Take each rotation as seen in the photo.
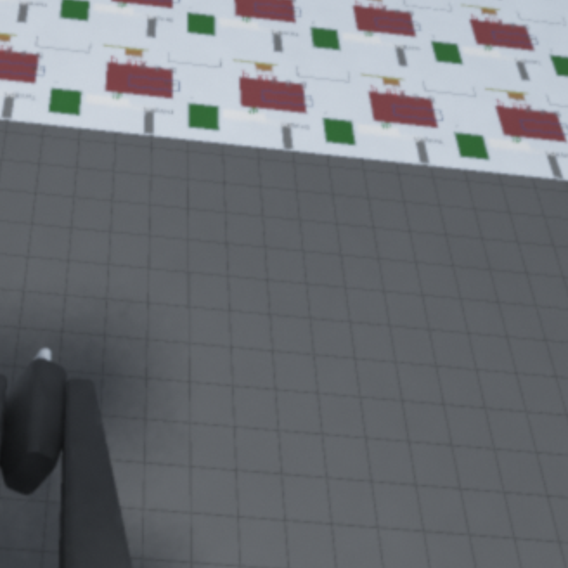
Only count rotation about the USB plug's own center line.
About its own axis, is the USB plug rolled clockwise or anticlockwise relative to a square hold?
Clockwise
